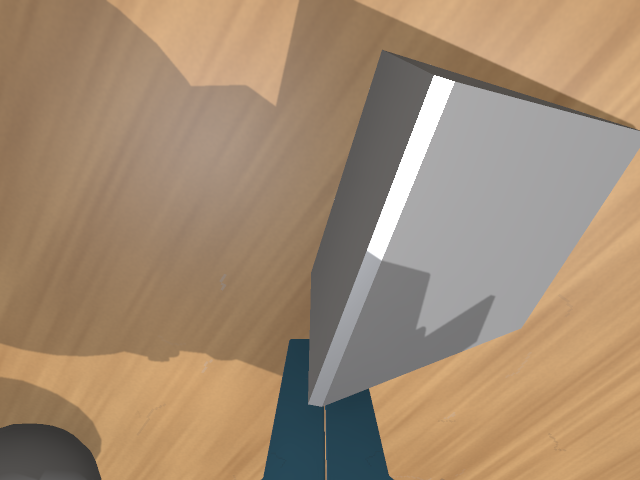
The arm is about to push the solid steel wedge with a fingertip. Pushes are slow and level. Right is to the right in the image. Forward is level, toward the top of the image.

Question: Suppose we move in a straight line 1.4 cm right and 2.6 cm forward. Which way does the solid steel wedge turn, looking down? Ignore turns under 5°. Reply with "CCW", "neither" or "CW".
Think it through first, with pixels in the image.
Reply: The push goes from (324, 381) to (402, 277).
In the image, it goes mostly up.
The center of mass is at (444, 225).
The push's line passes through the center of mass.
Pushing up, through the center of mass, slides it with almost no turn.
Answer: neither

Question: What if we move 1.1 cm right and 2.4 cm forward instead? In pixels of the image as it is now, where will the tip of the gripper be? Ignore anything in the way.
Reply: (385, 287)
